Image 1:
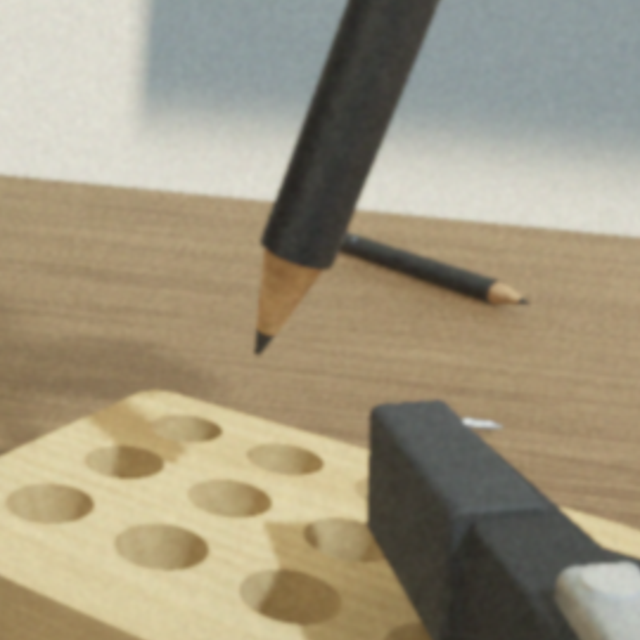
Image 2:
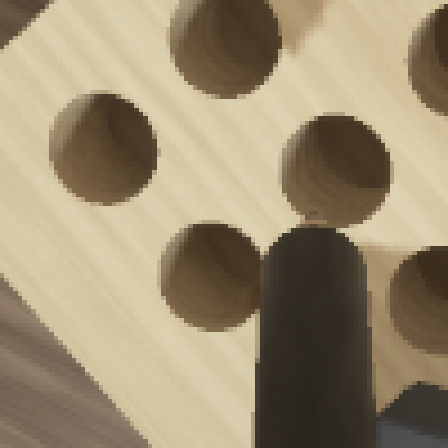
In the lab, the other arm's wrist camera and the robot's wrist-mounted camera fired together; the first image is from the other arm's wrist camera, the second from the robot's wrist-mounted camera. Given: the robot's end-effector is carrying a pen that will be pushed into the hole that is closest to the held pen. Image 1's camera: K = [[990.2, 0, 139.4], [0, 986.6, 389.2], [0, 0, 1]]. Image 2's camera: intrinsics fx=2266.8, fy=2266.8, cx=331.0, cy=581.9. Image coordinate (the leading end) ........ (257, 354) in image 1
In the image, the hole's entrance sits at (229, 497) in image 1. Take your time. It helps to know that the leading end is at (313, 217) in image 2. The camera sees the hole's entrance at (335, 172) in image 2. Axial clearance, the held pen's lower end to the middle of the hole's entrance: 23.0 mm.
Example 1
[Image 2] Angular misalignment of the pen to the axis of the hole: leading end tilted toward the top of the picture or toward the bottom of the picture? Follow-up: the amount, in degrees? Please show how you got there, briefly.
Leading end at (313, 217)
30 mm back along its center line: (314, 335)
If it were straight, that would be at (257, 279)
The difference has a component of 56.6 px toward the bottom of the picture
At about 10.74 px/mm, that's 56.6 / 10.74 = 5.3 mm
Its tail end leans asin(5.3 / 30) = 10° that way, so its leading end points toward the top of the picture
=> up, 10°
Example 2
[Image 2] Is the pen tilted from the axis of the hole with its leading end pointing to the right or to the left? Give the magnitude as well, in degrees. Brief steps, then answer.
Leading end at (313, 217)
30 mm back along its center line: (314, 335)
If it were straight, that would be at (257, 279)
The difference has a component of 54.4 px to the right
At about 10.78 px/mm, that's 54.4 / 10.78 = 5.0 mm
Its tail end leans asin(5.0 / 30) = 10° that way, so its leading end points to the left
=> left, 10°
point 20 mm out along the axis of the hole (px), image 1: (244, 372)
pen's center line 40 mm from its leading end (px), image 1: (365, 73)
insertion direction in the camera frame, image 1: [-0.07, 0.94, 0.35]
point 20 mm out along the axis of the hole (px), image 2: (304, 204)
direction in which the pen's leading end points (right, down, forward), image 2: [-0.01, -0.50, 0.86]
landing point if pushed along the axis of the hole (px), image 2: (347, 178)
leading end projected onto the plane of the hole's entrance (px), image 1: (239, 499)
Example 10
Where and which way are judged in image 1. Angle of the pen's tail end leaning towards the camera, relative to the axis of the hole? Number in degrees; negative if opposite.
6
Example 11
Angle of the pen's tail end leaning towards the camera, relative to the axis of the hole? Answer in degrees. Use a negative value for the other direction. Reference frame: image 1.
6
